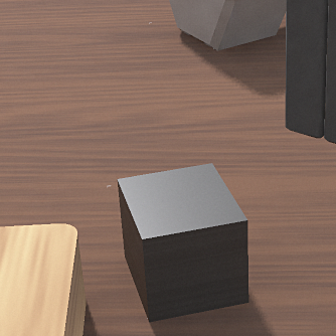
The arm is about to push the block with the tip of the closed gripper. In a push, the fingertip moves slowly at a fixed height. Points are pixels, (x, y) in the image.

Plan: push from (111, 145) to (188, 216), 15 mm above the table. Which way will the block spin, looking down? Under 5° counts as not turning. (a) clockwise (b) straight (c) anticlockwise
a
